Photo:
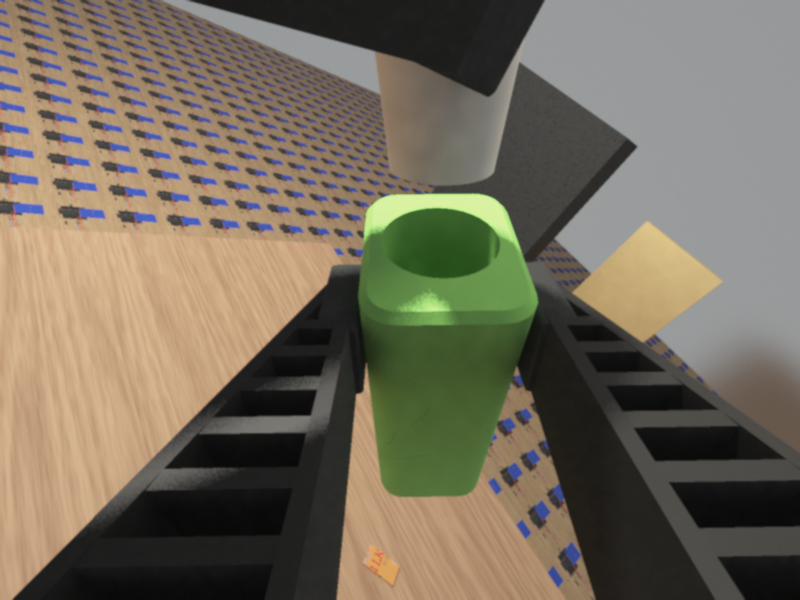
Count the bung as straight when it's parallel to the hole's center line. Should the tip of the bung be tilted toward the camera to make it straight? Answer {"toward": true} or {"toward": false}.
{"toward": false}
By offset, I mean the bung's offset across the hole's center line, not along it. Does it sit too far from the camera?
Yes.
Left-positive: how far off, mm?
1 mm
